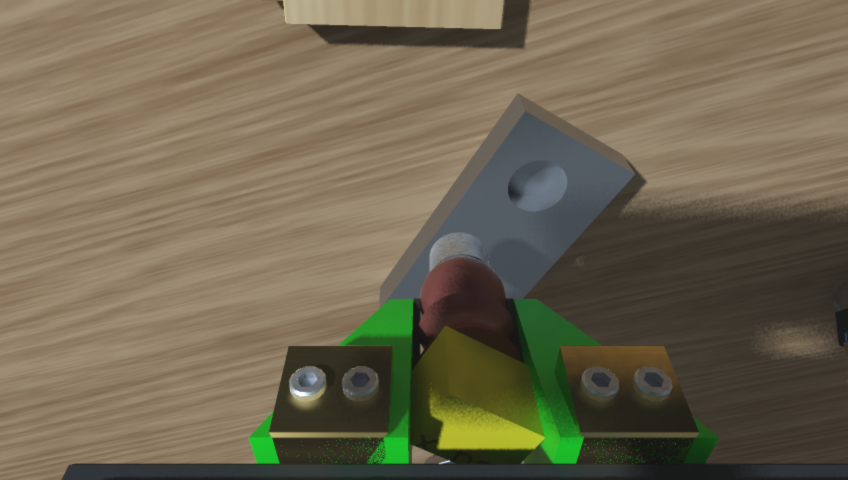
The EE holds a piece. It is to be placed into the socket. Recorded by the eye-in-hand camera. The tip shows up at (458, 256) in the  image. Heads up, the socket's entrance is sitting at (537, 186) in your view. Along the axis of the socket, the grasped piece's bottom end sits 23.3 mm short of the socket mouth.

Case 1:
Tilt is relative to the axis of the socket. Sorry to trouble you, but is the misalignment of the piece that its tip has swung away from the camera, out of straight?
Yes

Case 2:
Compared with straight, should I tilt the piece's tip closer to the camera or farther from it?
Closer to the camera.

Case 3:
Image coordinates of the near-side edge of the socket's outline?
(532, 161)

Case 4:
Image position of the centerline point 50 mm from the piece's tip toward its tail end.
(472, 399)

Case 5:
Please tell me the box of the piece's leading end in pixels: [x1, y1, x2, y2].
[430, 232, 485, 279]

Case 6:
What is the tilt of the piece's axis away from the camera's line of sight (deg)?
30 deg

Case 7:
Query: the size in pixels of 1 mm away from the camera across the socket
3.0

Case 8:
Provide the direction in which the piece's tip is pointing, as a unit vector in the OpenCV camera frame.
[0.00, -0.48, 0.88]

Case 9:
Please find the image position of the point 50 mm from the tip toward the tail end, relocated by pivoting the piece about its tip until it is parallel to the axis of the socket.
(481, 426)

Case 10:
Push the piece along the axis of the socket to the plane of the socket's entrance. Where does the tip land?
(451, 205)

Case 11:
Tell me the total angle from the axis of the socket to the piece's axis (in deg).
8 deg
